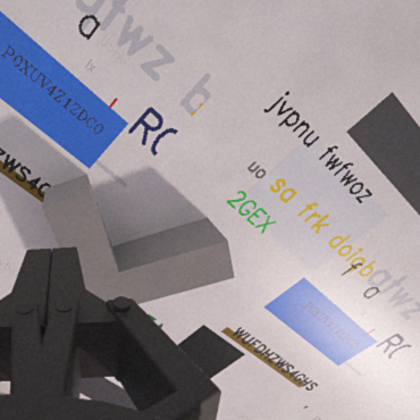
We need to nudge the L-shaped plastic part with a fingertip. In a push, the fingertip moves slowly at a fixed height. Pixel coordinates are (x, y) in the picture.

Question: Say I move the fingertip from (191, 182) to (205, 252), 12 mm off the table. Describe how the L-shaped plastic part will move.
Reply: It slides, and turns clockwise by about 20° (seen from above).
